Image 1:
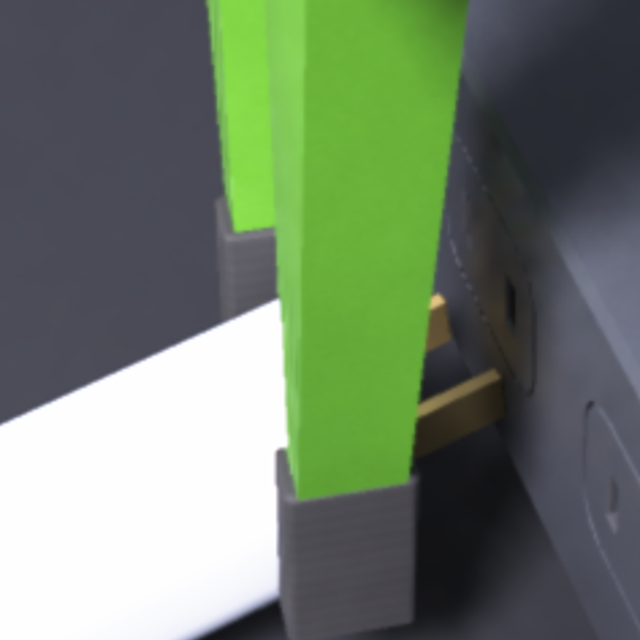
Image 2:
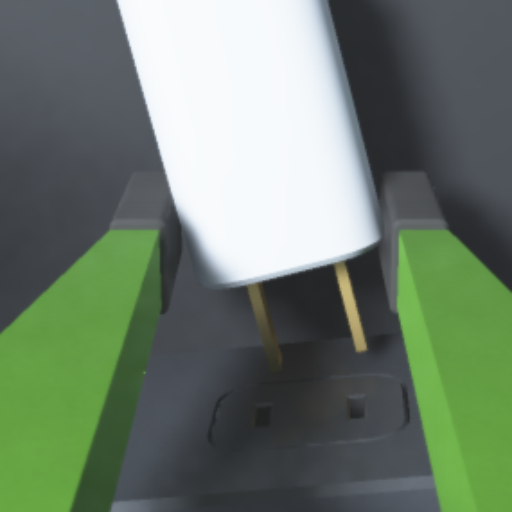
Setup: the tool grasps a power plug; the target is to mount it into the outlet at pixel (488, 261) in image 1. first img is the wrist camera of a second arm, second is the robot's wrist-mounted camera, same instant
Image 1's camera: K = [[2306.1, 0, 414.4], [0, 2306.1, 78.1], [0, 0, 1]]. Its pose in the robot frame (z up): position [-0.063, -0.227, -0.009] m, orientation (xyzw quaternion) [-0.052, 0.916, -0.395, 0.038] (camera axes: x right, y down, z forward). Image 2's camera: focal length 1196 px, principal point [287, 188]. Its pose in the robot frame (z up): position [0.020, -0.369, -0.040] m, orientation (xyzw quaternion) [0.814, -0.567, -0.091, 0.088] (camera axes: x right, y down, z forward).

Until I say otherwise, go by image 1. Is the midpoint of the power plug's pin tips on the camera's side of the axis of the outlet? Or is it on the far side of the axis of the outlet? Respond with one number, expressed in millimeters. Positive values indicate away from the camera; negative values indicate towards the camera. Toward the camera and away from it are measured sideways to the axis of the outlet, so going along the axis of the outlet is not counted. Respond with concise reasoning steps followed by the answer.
Image 1: tip at [474, 352], outlet at [488, 261]
Image 2: tip at [319, 356], outlet at [309, 410]
Let g be the gap along the axis, d the offset away from image 1's camera, and s the offset downward in image 1
s ≈ 8.9 mm
In image 1 it looks 4.1 mm out along the axis: 0.97 g + 0.23 d = 4.1
In image 2 it looks 2.4 mm across the axis (right is positive): 0.7 d - 0.72 s = 2.4
Solving: g = 1.2 mm, d = 12.6 mm
Final answer: 12.6
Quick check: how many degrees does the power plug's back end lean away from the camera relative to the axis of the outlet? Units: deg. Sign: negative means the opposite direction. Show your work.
If it were straight, the power plug would be seen about 77° from end-on
It's seen about 75° from end-on
Its back end leans 77 - 75 = 2° towards the camera, so its tip points away from the camera
Final answer: -2
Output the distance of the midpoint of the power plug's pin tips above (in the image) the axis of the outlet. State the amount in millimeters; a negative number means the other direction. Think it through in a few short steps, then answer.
Tip at [474, 352], outlet at [488, 261]
Gap along the axis ≈ 1.3 mm
Pushed straight in, it lands at [485, 349]
Its miss has a component of 83.5 px down in the image
Scale that way ≈ 9.42 px/mm
Offset = 83.5 / 9.42 = 8.9 mm
Final answer: -8.9
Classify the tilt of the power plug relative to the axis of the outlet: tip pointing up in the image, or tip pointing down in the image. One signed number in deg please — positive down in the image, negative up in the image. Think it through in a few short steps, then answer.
Tip at [474, 352]
50 mm back along its center line: [50, 554]
If it were straight, that would be at [25, 484]
The difference has a component of 73.1 px down in the image
At about 9.73 px/mm, that's 73.1 / 9.73 = 7.5 mm
Its back end leans asin(7.5 / 50) = 9° that way, so its tip points up in the image
Final answer: -9
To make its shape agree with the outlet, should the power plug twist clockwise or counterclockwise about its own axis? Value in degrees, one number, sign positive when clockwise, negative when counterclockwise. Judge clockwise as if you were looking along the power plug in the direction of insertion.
3
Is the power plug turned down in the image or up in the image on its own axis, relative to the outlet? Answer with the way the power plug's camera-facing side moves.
up
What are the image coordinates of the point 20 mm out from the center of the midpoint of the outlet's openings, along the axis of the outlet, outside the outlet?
[305, 313]
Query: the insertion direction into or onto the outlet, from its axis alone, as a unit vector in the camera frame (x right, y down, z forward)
[0.94, -0.25, 0.22]
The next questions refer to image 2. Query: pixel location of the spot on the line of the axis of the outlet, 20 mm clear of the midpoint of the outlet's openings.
[291, 268]
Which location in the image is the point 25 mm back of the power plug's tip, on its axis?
[275, 193]
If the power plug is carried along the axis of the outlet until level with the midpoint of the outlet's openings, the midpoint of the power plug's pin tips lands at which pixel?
[320, 364]
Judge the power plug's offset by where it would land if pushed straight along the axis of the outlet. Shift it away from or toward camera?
Toward
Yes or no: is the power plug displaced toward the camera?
No
